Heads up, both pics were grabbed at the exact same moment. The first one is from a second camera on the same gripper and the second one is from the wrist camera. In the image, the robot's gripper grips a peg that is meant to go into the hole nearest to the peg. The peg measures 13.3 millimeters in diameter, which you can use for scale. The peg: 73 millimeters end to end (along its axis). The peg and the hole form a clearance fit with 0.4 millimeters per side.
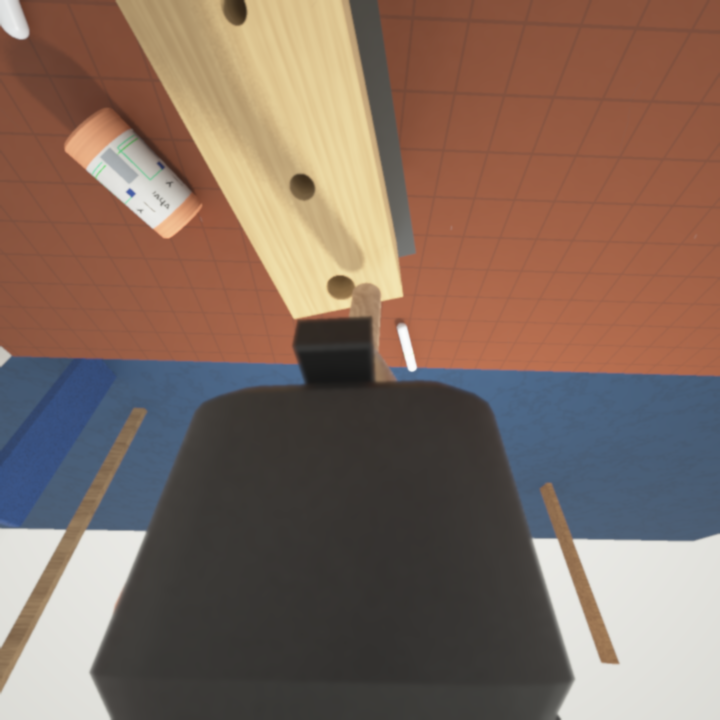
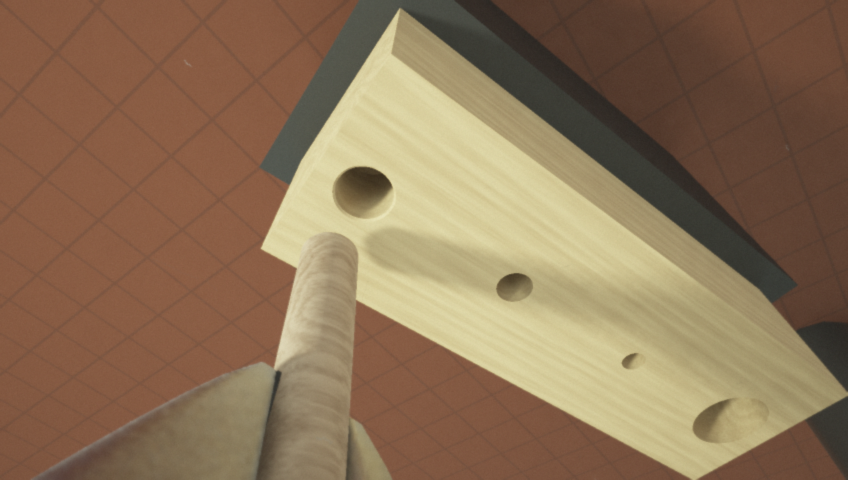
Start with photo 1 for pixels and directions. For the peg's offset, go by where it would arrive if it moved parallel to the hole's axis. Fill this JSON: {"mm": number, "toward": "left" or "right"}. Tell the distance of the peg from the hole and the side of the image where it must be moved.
{"mm": 13, "toward": "left"}
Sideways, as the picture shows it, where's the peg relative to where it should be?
Too far right
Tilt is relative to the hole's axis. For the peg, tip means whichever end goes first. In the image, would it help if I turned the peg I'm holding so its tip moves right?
No
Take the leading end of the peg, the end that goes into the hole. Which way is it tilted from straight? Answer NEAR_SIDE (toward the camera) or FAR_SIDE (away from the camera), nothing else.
FAR_SIDE
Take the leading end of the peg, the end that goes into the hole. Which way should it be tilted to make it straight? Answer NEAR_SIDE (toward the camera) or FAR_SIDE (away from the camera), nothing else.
NEAR_SIDE
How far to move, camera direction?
4 mm away from the camera.
